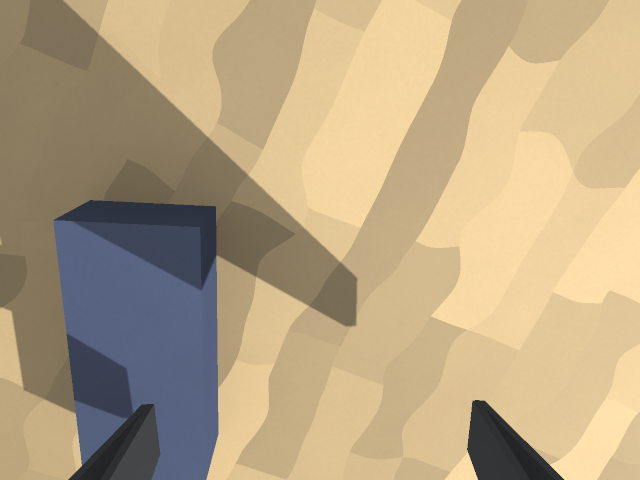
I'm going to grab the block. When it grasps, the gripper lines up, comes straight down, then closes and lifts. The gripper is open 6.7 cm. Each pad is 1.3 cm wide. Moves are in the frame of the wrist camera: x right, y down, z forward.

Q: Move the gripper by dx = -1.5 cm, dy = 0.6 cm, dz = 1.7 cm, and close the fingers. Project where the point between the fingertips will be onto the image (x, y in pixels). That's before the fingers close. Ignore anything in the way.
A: (255, 423)

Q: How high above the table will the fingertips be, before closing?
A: 0.8 cm

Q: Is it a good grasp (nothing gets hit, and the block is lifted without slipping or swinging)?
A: No.

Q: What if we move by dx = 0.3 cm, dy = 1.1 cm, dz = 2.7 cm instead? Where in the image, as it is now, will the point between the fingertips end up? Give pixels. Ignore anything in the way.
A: (328, 430)
